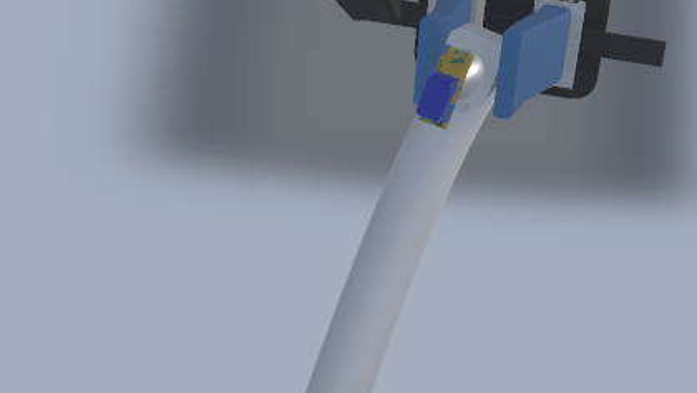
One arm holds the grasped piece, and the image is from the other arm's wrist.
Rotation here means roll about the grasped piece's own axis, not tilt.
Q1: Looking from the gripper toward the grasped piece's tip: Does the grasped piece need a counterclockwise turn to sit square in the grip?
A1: No

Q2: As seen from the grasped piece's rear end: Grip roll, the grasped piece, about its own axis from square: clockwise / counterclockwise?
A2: Counterclockwise

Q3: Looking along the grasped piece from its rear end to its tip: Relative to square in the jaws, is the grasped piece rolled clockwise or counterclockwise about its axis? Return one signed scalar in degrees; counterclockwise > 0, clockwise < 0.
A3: 14
